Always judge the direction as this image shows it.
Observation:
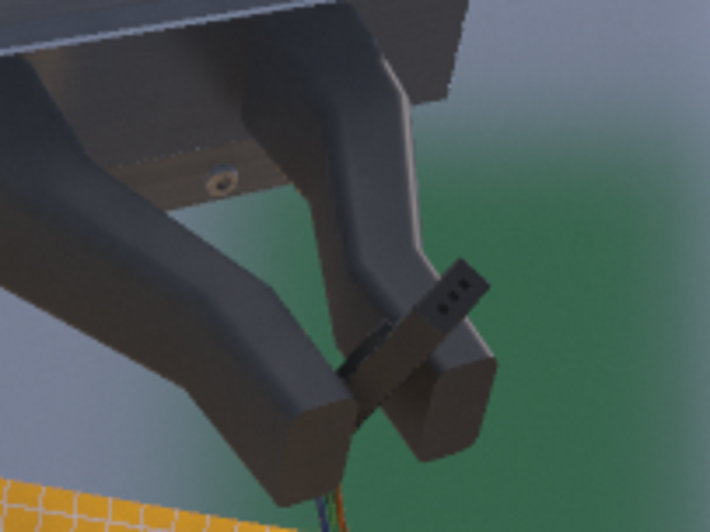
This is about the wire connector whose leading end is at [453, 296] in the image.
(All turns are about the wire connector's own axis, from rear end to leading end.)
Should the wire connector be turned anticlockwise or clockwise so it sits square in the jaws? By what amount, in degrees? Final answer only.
Clockwise, 29°
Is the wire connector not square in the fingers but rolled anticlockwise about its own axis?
Yes
